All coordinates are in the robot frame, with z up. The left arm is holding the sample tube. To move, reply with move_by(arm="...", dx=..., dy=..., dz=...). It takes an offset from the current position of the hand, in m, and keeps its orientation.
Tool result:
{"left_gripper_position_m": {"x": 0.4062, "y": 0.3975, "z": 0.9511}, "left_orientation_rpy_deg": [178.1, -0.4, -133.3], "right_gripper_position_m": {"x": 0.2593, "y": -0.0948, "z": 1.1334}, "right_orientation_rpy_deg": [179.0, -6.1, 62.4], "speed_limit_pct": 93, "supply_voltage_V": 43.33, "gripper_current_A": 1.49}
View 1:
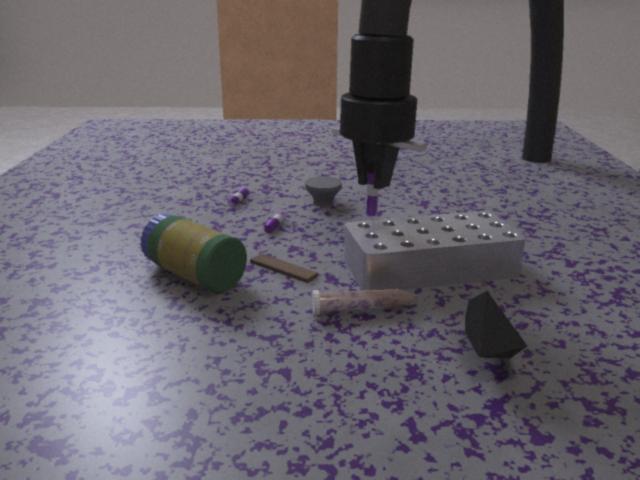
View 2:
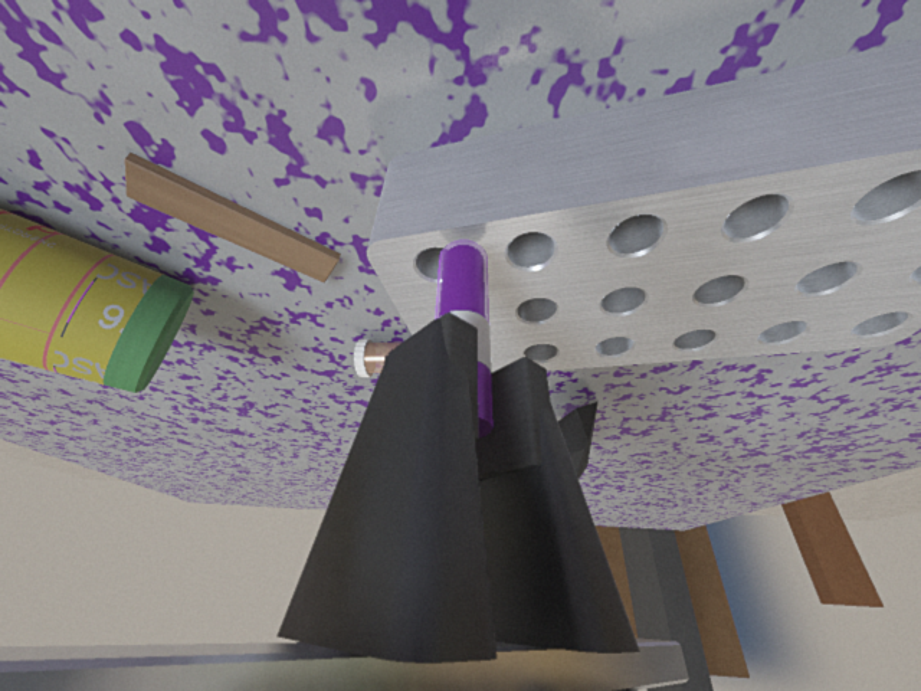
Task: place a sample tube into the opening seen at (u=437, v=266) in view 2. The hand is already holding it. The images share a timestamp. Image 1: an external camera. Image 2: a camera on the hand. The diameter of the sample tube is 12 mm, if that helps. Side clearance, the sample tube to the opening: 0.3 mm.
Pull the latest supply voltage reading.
43.33 V
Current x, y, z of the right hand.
{"x": 0.2593, "y": -0.0948, "z": 1.1334}
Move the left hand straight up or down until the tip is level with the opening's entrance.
move_by(arm="left", dx=0.0000, dy=0.0000, dz=-0.0069)
